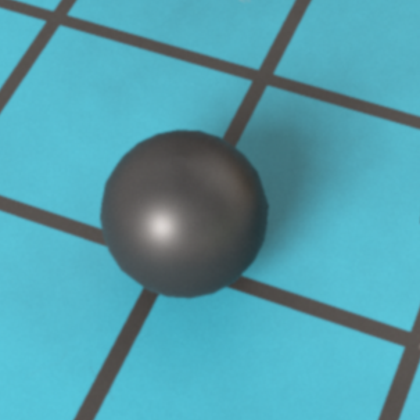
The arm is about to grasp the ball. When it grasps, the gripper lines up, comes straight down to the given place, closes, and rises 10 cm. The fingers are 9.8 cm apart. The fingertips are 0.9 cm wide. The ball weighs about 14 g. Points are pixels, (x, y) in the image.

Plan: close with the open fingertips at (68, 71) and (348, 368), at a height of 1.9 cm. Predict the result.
It's held firmly, and lifts cleanly.
